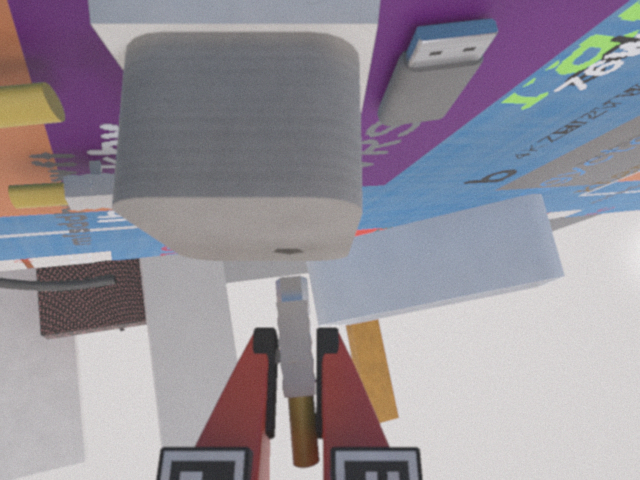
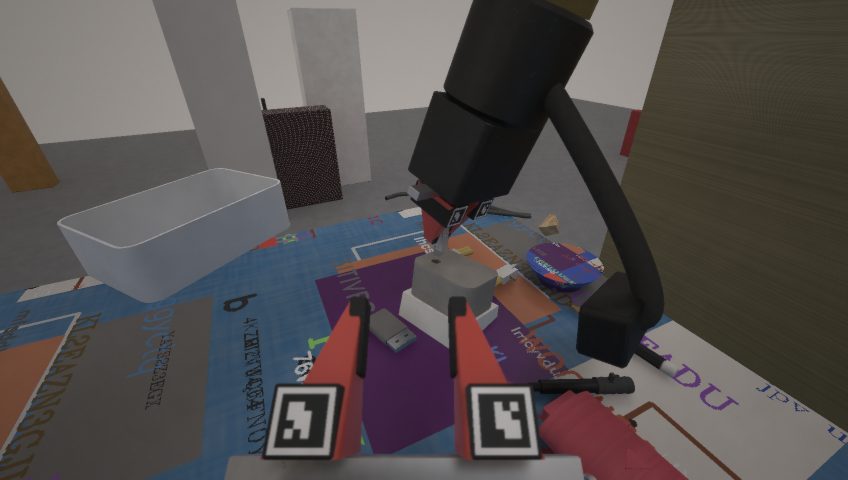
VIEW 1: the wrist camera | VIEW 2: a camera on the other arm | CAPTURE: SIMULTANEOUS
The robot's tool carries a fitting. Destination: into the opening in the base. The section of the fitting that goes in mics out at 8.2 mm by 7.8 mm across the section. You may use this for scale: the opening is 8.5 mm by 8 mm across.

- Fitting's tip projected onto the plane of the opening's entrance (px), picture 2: (436, 262)
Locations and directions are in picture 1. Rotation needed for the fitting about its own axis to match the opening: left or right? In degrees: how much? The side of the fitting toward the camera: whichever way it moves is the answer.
0.0 deg
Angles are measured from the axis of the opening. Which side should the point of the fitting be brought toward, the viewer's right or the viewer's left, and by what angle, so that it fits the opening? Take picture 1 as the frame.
The viewer's right, 5.4°
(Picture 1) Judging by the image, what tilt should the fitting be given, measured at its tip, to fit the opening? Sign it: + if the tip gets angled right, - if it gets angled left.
5.4°
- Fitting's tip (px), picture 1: (290, 278)
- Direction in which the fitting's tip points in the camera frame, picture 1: [-0.09, -0.98, 0.19]
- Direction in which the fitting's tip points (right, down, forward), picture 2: [-0.05, 0.89, 0.44]
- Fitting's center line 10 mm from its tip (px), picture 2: (438, 243)
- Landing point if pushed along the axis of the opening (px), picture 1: (291, 249)
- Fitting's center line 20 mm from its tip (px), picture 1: (297, 360)
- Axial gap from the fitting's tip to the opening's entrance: 7.2 mm
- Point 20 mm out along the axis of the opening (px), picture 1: (287, 330)
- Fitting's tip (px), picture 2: (438, 254)
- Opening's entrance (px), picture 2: (435, 261)
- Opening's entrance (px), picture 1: (288, 251)
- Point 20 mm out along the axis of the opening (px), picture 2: (439, 238)
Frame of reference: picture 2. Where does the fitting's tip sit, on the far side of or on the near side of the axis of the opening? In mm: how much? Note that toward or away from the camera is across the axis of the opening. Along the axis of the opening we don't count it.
1.8 mm to the near side
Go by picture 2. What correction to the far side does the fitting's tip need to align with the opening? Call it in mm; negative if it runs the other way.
+1.8
